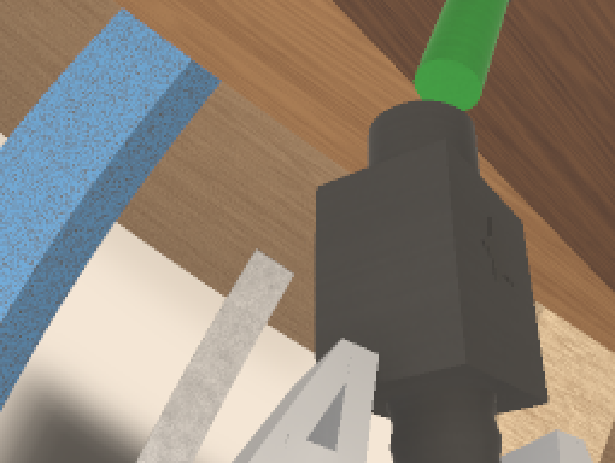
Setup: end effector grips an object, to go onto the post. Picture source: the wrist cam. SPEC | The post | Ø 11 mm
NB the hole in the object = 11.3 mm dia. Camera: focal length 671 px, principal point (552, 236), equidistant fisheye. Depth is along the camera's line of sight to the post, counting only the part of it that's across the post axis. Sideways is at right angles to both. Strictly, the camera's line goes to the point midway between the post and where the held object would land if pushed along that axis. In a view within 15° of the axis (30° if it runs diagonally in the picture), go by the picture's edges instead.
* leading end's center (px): (421, 132)

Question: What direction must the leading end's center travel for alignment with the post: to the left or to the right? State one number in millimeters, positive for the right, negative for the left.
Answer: 1.4
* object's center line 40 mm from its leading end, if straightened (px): (341, 390)
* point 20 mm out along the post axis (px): (416, 179)
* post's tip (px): (447, 86)

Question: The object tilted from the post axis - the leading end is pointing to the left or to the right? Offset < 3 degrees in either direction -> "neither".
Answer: left

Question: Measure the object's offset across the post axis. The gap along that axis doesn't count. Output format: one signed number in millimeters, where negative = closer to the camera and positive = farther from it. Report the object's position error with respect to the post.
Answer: -1.7

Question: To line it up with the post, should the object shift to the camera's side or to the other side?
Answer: the other side

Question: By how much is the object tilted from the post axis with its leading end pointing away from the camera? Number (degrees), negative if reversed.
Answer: -5

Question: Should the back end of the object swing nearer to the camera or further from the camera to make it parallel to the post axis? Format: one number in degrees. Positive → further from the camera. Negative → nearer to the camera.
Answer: -5
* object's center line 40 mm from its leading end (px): (442, 413)
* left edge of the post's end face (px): (414, 75)
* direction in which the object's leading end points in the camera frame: [-0.15, -0.88, 0.45]
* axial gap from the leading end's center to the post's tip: 13.0 mm
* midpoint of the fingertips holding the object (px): (437, 417)
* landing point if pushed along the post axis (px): (441, 75)
